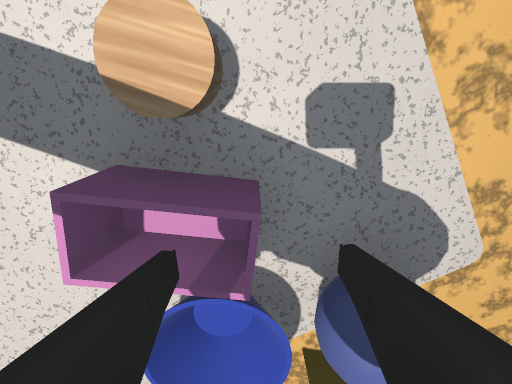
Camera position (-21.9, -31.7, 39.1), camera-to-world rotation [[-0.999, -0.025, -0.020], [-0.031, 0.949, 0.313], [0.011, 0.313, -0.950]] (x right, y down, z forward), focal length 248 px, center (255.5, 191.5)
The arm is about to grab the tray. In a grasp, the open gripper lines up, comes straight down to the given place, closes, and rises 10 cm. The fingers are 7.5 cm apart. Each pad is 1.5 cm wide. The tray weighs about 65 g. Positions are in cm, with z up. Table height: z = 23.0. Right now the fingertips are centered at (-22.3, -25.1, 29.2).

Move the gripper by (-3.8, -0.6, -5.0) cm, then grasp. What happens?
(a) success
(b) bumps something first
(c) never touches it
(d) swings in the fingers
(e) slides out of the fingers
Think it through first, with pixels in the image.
Open fingertips: (258, 211) and (373, 207)
Their height above the table: 1.2 cm
Way in: a finger hits the tray at (258, 232).
Answer: b
